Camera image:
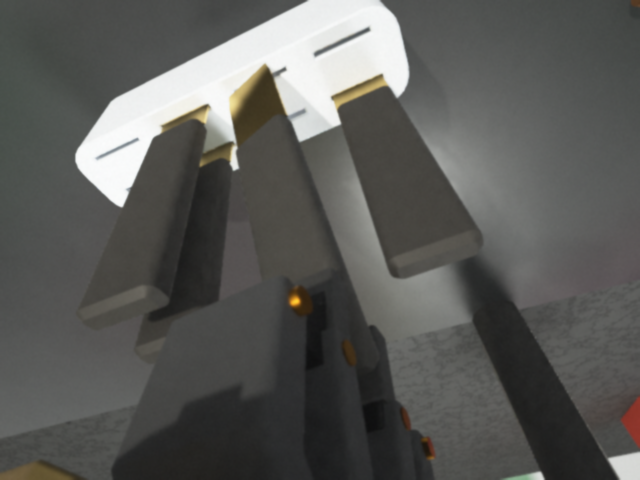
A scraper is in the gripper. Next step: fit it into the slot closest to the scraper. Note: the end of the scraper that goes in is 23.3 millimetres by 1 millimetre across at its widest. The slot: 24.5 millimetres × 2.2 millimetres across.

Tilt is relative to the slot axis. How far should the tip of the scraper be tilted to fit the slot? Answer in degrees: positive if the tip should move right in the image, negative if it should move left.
+10.4°
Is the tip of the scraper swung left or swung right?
It's swung left.
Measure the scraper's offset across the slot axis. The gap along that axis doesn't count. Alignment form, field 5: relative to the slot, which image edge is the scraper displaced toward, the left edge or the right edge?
Left edge
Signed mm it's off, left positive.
5.6 mm
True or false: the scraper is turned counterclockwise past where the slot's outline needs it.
True
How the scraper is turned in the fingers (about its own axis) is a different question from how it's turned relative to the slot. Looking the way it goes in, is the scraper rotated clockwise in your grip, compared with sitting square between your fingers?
No
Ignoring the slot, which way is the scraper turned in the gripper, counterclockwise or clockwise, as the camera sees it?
It's turned counterclockwise in the gripper.
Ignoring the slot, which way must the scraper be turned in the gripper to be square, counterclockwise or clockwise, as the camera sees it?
It must be turned clockwise in the gripper.
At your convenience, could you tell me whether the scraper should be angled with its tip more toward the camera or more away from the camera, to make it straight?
Away
